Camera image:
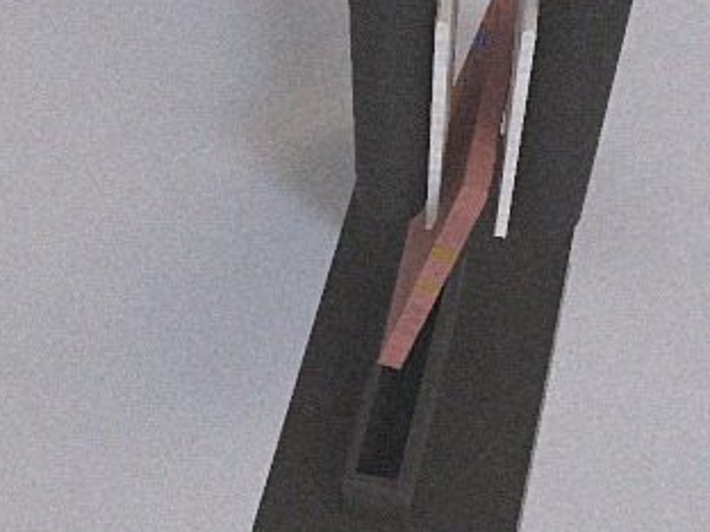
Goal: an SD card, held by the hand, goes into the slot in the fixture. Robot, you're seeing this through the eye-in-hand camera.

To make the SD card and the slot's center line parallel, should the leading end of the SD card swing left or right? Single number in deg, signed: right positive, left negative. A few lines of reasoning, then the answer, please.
Leading end at (413, 254)
30 mm back along its center line: (493, 81)
If it were straight, that would be at (423, 59)
The difference has a component of 70.9 px right
At about 12.4 px/mm, that's 70.9 / 12.4 = 5.7 mm
Its rear end leans asin(5.7 / 30) = 11° that way, so its leading end points left
=> 11
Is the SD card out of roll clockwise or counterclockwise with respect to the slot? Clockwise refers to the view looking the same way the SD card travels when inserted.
counterclockwise
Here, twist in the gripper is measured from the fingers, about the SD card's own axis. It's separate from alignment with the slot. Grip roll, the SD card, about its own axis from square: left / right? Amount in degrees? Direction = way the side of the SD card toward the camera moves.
left, 5°
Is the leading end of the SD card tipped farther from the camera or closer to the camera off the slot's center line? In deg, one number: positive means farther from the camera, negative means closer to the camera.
3
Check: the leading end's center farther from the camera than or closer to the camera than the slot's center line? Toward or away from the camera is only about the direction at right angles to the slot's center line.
farther
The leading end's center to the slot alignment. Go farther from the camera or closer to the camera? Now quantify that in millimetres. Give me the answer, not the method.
closer, 5.0 mm
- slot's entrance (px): (406, 355)
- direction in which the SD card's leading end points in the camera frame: [-0.23, 0.56, 0.80]
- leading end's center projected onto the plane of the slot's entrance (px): (410, 311)
